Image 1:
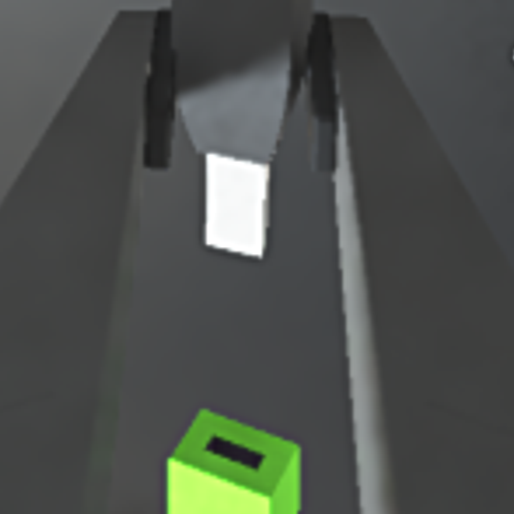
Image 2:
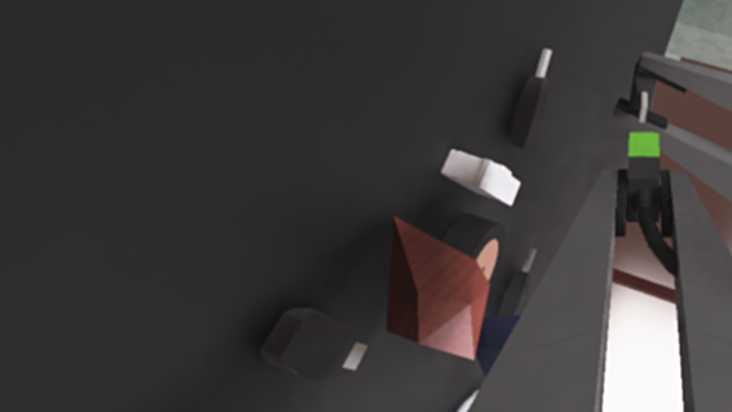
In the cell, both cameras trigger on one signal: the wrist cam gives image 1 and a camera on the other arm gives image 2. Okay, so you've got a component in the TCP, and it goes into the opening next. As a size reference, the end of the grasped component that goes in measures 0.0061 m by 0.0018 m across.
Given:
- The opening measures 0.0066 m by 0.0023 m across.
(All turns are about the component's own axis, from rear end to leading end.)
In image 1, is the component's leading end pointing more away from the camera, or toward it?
Away

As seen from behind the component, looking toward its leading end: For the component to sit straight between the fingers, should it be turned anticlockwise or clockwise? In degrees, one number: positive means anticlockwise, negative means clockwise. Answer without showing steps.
17
